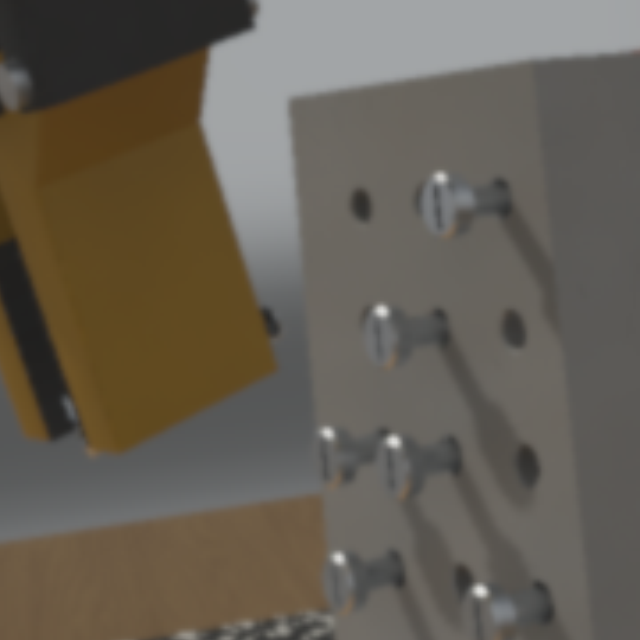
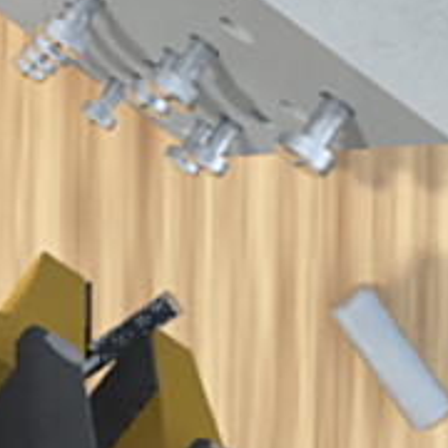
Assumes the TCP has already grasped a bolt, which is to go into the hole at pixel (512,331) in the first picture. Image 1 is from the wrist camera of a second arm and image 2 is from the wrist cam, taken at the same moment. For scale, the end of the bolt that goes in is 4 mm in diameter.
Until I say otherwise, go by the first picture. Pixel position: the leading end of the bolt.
(275, 319)
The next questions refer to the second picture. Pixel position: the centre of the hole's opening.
(294, 111)
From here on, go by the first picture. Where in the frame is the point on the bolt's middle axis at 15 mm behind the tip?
(152, 385)
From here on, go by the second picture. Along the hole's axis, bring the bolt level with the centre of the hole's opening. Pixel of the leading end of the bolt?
(304, 105)
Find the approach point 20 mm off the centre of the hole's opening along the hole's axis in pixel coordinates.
(216, 229)
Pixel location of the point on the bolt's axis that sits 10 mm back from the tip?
(115, 343)
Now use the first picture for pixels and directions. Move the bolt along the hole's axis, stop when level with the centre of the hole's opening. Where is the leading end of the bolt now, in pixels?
(503, 281)
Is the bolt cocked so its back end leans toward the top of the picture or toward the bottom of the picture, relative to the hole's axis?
Down
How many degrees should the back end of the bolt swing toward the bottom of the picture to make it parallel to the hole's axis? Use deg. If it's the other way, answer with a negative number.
-18
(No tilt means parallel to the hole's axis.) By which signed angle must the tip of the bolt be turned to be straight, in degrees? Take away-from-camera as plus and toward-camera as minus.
+19°
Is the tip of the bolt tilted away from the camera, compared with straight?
No
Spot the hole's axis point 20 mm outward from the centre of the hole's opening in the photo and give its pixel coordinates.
(373, 357)
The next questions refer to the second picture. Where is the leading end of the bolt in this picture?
(174, 301)
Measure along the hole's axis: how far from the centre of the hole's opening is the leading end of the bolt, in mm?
32 mm
